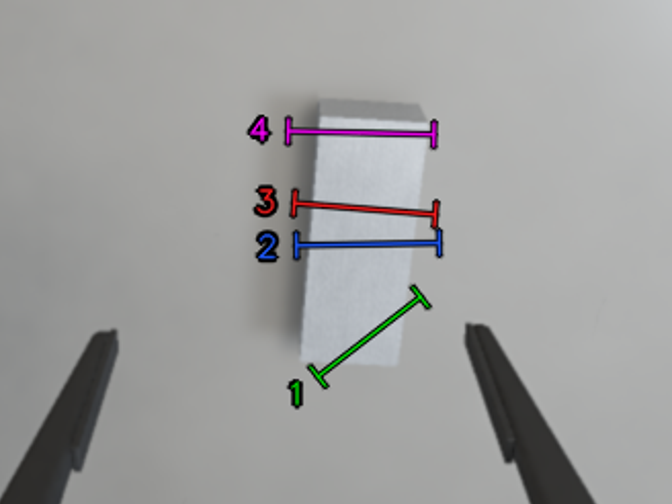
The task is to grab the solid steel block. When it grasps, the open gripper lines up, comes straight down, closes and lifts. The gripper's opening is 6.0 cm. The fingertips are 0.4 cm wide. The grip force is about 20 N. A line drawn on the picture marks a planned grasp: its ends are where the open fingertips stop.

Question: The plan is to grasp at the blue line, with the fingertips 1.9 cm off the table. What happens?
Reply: It's held firmly, and lifts cleanly.
